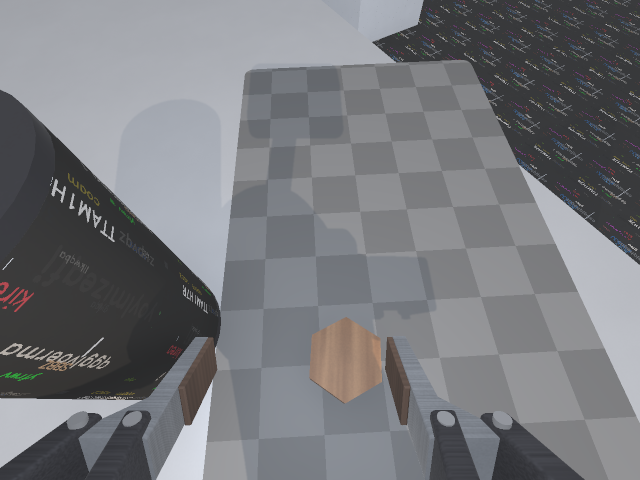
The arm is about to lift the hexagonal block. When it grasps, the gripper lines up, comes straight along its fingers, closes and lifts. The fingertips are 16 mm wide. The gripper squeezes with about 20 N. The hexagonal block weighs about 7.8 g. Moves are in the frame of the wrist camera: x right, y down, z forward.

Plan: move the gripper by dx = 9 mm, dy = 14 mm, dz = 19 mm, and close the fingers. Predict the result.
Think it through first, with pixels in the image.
Open fingertips: (247, 367) and (395, 367)
Their height above the table: 11 mm
Way in: clear.
The fingers overlap it by 12 mm from their tips.
Width at the pads: 33 mm
Once gripped, the pads press on it head-on.
Weight: about 7.8 g
Center of mass: (344, 359)
The pads can hold that.
Answer: It's held firmly, and lifts cleanly.
